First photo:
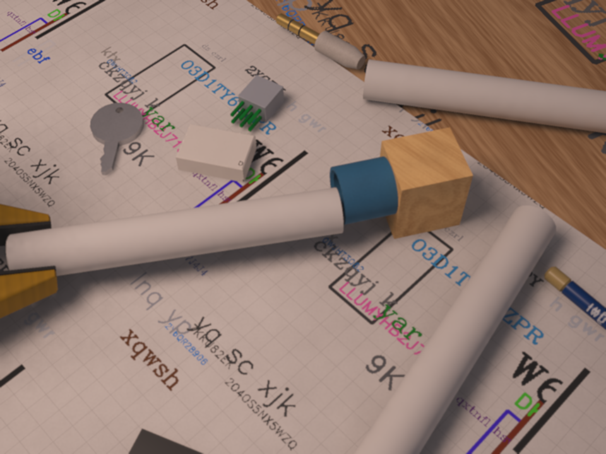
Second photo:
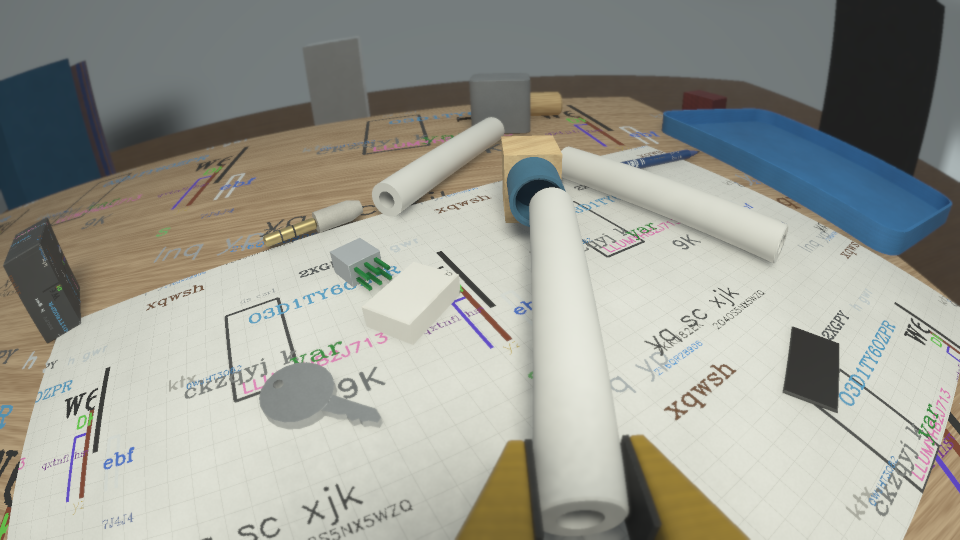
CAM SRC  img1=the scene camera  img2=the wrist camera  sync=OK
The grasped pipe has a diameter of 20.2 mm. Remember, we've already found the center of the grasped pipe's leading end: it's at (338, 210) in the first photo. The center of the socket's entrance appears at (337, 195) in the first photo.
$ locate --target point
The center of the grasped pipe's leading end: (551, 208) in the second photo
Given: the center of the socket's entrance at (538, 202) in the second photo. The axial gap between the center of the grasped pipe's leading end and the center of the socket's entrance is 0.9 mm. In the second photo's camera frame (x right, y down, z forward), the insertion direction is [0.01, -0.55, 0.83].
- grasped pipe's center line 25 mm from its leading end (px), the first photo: (282, 218)
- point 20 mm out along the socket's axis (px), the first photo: (293, 205)
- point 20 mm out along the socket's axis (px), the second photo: (544, 223)
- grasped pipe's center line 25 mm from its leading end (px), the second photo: (555, 236)
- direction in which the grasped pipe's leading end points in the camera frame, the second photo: [0.09, -0.56, 0.82]
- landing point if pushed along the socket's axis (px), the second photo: (551, 207)
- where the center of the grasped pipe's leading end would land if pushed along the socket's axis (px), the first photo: (340, 209)
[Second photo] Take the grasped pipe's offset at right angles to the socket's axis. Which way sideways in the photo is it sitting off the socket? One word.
right
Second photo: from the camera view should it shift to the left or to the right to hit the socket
to the left
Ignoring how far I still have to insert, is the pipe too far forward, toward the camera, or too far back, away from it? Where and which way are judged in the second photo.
It's too far back.
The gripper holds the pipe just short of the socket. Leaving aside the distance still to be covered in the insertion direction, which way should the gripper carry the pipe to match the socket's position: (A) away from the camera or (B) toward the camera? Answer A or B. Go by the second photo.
B
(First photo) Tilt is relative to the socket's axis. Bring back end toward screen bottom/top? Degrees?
Toward screen bottom, 3°
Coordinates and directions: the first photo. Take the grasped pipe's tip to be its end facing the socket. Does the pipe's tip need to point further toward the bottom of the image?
No
